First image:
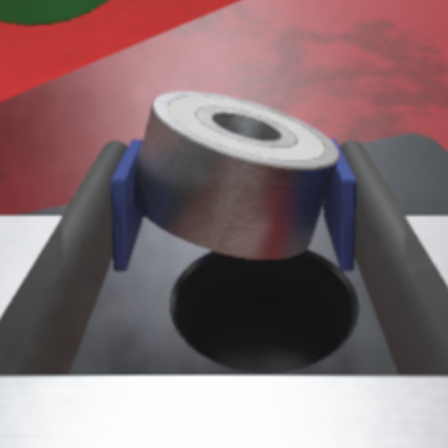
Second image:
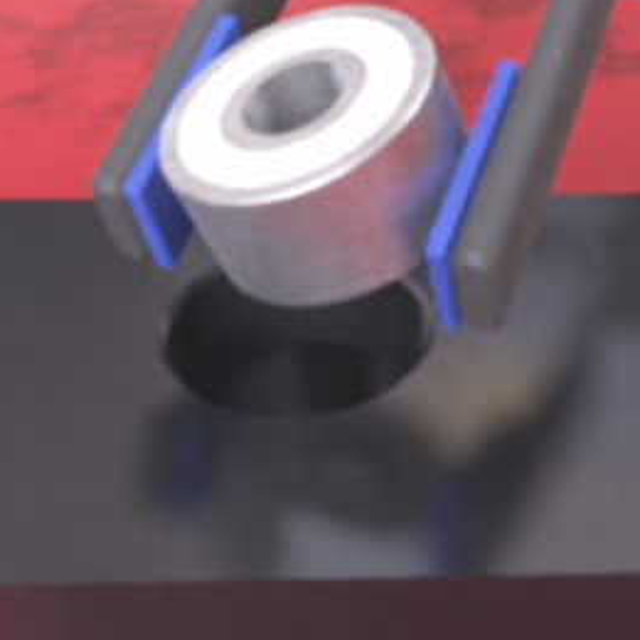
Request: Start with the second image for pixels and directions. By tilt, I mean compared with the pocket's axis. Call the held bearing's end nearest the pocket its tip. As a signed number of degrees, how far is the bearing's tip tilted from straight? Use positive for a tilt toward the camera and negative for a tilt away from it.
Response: -6.5°
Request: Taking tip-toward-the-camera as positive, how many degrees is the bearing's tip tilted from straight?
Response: -6.5 degrees
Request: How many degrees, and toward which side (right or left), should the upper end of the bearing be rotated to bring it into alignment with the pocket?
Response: 19.9° to the right
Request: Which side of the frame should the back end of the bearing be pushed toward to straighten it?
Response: Right
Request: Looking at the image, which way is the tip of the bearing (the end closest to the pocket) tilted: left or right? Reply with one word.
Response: right
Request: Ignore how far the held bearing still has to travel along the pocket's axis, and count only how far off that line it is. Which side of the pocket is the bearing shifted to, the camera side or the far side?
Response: The camera side, 3.6 mm.
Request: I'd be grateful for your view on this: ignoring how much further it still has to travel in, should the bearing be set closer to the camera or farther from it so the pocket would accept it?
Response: farther
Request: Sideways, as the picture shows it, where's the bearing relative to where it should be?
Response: Too far right
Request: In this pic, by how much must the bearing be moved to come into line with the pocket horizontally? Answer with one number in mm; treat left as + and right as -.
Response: +7.2 mm
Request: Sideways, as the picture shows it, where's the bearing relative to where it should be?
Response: Too far right
